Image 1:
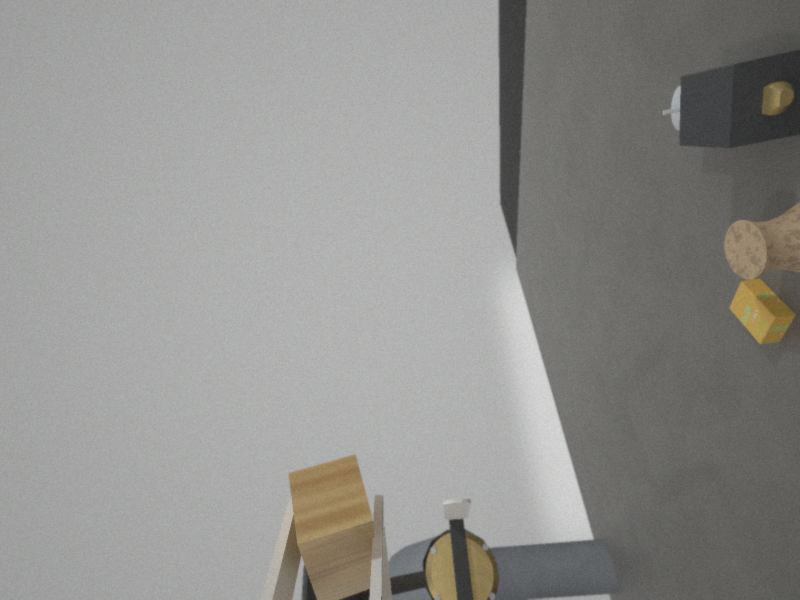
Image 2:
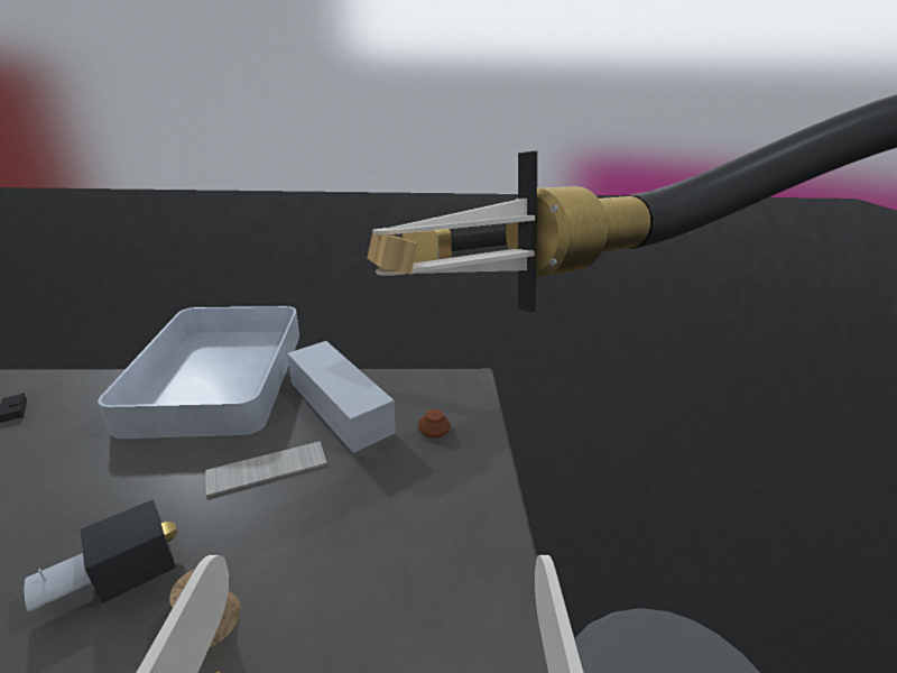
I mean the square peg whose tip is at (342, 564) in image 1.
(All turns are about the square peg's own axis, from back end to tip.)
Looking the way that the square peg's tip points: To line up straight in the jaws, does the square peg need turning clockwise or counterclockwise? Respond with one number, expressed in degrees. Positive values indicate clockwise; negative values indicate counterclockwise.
+17.2
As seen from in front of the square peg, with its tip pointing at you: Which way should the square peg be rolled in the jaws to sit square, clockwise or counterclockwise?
Counterclockwise
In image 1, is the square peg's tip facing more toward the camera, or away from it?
Away
